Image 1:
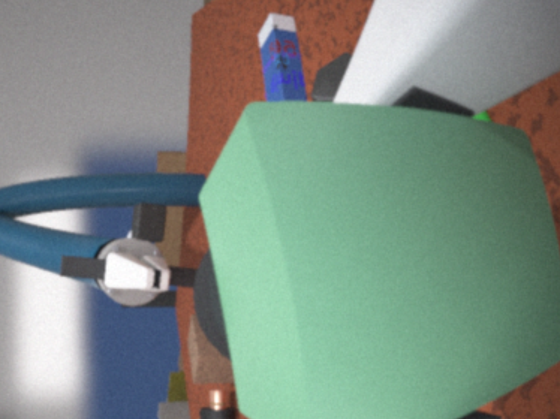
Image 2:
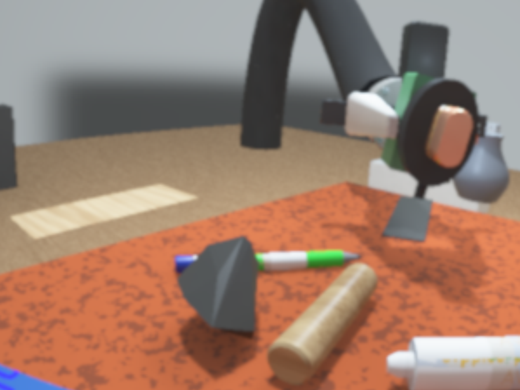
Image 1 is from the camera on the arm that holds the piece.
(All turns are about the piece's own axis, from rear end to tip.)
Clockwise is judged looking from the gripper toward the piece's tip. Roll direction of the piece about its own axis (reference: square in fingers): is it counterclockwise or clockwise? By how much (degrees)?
Counterclockwise, 11°
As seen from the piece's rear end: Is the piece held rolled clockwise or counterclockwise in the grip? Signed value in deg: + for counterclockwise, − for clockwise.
11
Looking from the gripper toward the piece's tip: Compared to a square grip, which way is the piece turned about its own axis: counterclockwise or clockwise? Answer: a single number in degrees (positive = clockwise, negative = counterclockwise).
-11
